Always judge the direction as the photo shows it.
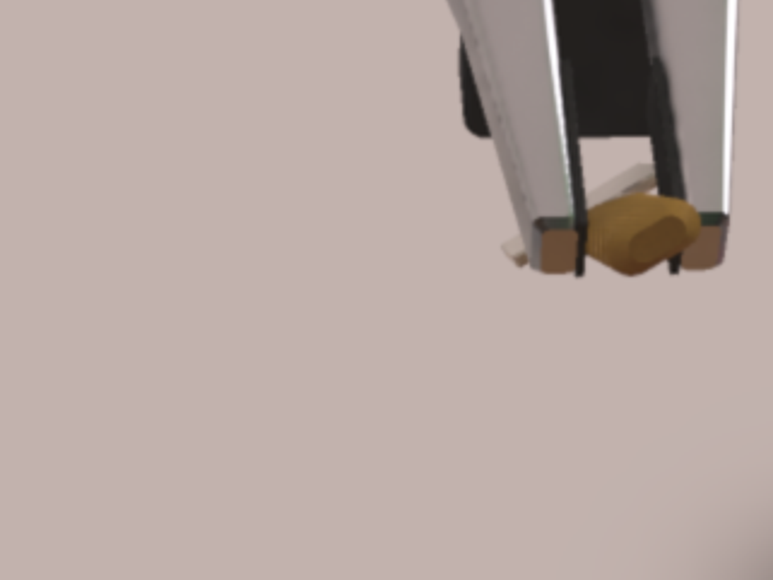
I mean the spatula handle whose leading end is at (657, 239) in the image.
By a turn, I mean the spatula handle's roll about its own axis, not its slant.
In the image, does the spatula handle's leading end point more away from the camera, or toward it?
toward
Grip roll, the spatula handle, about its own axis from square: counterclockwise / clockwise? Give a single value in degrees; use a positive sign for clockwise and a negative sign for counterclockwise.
-30
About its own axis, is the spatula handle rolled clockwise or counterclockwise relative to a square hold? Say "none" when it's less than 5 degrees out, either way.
counterclockwise
